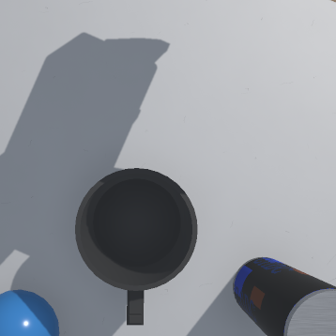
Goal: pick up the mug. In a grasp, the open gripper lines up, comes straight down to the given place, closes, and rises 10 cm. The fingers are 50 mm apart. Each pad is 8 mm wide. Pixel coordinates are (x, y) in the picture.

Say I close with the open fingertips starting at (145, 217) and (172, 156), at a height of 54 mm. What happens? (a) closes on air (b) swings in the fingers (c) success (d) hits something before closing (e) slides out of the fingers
c
